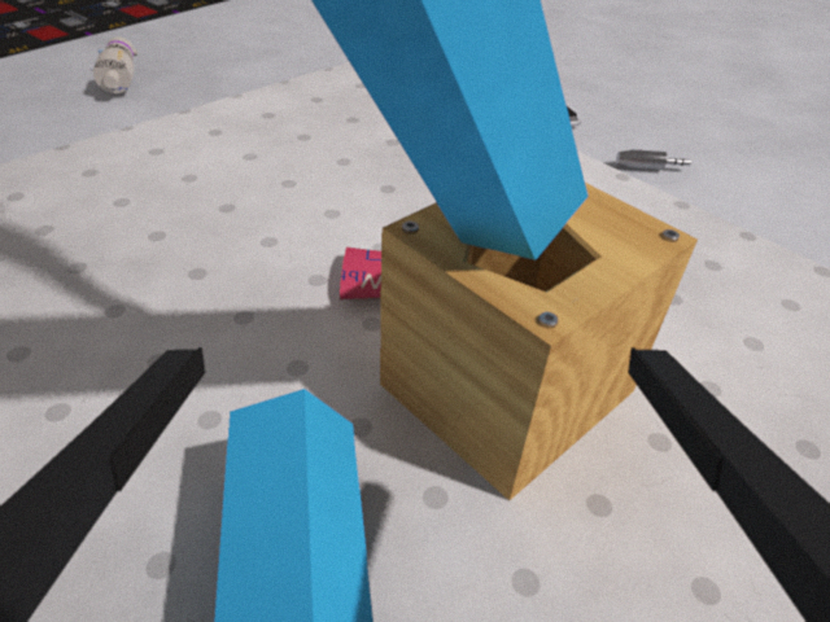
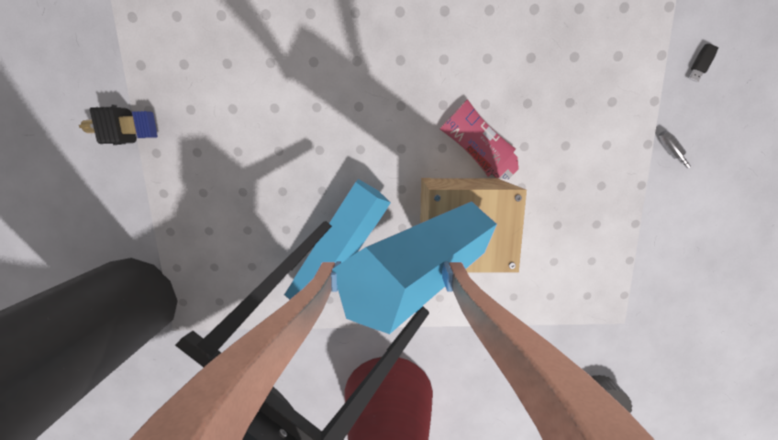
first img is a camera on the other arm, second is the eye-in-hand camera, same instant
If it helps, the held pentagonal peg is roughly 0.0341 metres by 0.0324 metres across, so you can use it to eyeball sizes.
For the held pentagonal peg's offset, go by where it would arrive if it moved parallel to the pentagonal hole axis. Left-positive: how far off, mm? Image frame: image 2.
-1.1 mm
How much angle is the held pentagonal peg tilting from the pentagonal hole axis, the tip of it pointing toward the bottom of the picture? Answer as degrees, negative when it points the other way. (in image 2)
0
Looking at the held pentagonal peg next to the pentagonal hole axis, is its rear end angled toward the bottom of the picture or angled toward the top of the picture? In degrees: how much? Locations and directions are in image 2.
0°
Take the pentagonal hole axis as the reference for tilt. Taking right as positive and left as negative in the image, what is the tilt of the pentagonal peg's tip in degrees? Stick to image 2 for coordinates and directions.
33°
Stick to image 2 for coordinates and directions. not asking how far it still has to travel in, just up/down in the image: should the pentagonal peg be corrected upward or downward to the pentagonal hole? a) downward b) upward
a
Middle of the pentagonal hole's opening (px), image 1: [527, 245]
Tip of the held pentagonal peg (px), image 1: [518, 203]
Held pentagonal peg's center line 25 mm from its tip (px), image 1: [493, 144]
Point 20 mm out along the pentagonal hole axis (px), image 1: [541, 178]
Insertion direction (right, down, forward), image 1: [-0.05, 0.74, 0.67]
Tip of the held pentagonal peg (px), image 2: [470, 228]
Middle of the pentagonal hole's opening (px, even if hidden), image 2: [464, 234]
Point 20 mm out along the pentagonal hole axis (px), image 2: [471, 242]
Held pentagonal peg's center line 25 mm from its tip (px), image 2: [455, 237]
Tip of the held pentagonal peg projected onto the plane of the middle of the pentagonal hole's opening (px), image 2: [467, 225]
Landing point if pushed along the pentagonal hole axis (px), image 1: [512, 232]
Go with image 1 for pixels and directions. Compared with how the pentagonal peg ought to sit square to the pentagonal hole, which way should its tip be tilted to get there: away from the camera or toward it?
Toward it
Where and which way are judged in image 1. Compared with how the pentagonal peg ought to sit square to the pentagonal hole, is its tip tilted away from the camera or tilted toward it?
Away from the camera
